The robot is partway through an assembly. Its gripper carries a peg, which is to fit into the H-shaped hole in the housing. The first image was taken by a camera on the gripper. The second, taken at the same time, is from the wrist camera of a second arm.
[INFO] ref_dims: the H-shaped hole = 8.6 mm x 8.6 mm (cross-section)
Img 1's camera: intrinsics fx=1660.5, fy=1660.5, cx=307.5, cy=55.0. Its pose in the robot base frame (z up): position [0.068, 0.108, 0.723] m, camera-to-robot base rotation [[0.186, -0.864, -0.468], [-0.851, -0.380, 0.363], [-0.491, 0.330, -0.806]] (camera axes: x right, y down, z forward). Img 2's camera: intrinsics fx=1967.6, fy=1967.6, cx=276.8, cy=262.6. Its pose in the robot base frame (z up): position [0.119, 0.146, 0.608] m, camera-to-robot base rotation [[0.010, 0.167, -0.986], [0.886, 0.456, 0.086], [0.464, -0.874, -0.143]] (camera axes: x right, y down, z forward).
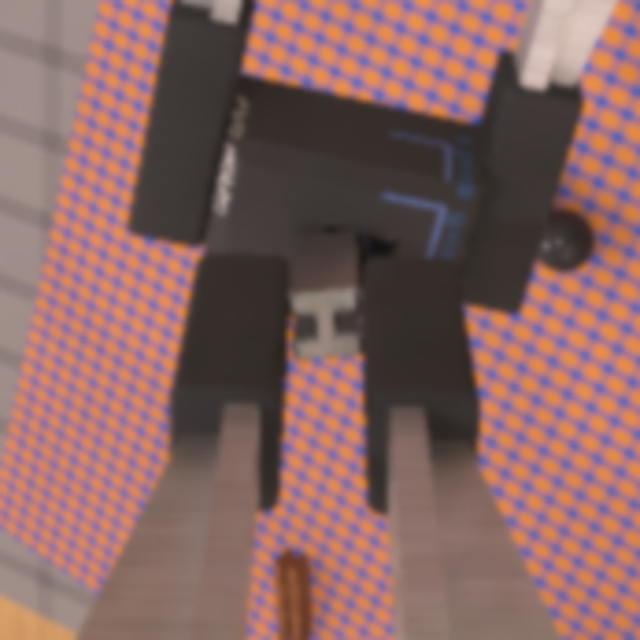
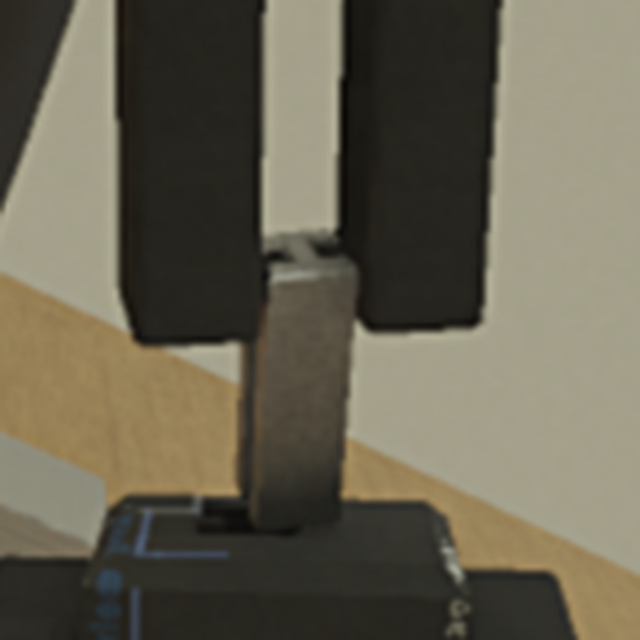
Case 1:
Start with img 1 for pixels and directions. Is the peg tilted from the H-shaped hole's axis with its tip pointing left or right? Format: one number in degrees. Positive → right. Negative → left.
-1

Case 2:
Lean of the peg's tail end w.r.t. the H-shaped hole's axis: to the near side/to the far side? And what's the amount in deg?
Near side, 19°

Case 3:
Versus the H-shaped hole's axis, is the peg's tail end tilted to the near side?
Yes

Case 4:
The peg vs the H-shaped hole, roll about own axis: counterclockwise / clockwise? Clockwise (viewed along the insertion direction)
Counterclockwise

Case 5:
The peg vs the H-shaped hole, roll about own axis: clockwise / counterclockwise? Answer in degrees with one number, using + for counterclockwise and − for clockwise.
18

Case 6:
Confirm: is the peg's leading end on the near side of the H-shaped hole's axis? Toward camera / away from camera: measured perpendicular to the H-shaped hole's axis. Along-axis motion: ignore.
Yes

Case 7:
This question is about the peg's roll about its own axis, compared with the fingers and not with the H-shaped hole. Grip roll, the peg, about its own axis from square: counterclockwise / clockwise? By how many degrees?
Counterclockwise, 6°

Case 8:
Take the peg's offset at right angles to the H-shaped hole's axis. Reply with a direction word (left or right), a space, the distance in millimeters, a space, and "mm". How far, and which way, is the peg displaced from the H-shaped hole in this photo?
left 3.4 mm

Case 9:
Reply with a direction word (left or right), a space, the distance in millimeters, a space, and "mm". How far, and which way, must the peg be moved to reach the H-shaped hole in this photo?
right 3.4 mm
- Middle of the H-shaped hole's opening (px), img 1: (354, 264)
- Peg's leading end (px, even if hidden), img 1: (326, 261)
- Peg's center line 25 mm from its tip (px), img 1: (325, 324)
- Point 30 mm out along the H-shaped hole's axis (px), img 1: (343, 422)
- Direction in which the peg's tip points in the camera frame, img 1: [0.02, -0.15, 0.99]
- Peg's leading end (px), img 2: (286, 505)
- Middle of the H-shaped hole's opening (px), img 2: (246, 518)
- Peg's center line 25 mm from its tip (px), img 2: (300, 257)
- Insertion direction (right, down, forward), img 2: [-0.03, 0.99, 0.17]
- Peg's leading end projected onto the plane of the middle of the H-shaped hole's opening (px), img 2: (286, 521)
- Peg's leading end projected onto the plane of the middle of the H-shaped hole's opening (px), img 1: (327, 254)

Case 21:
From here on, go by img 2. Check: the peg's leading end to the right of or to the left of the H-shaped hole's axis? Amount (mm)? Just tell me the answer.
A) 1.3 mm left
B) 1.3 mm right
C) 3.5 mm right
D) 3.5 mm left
C
